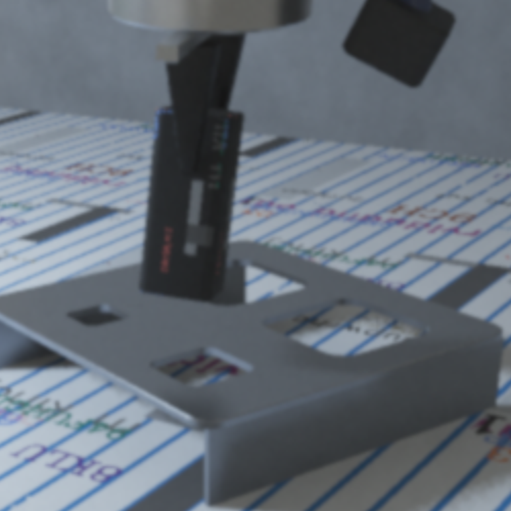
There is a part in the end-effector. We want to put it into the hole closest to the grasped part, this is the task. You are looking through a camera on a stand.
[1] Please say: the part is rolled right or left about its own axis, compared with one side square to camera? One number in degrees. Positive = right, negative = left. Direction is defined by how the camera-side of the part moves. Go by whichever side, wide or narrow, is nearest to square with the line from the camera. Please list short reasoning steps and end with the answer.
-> Across its tip, its midline runs from (147, 285) to (215, 295)
Square to the camera, that would run from (146, 286) to (216, 293)
So it's rolled about 13° left
Answer: -13
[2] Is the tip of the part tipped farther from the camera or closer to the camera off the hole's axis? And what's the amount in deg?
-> 5° closer
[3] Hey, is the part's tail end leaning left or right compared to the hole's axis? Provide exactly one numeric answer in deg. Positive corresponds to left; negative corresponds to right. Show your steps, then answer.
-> Tip at (181, 290)
30 mm back along its center line: (189, 221)
If it were straight, that would be at (181, 222)
The difference has a component of 7.8 px right
At about 2.36 px/mm, that's 7.8 / 2.36 = 3.3 mm
Its tail end leans asin(3.3 / 30) = 6° that way, so its tip points left
Answer: -6
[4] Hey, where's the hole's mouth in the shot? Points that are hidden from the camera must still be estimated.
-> (201, 366)
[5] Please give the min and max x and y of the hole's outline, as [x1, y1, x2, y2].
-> [144, 345, 259, 388]
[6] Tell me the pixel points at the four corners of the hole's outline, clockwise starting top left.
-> (144, 363), (208, 345), (259, 368), (192, 388)
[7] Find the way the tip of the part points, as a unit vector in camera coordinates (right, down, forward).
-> [-0.08, 0.93, 0.36]
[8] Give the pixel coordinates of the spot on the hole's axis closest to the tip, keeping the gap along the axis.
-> (201, 301)
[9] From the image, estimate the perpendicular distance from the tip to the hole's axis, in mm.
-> 17.0
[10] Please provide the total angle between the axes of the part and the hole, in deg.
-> 8
